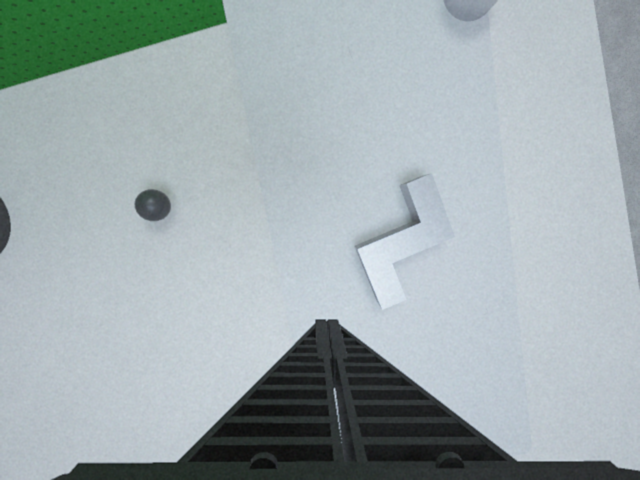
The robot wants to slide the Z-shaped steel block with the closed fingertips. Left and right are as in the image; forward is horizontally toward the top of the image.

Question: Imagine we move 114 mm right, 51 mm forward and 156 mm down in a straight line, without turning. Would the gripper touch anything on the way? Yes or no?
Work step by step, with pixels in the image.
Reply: Path of the gripper's tip: (326, 331) to (433, 214)
Height above the table: 162 mm to 6 mm
After 178 mm, a finger hits the Z-shaped steel block at (432, 215).
Answer: Yes
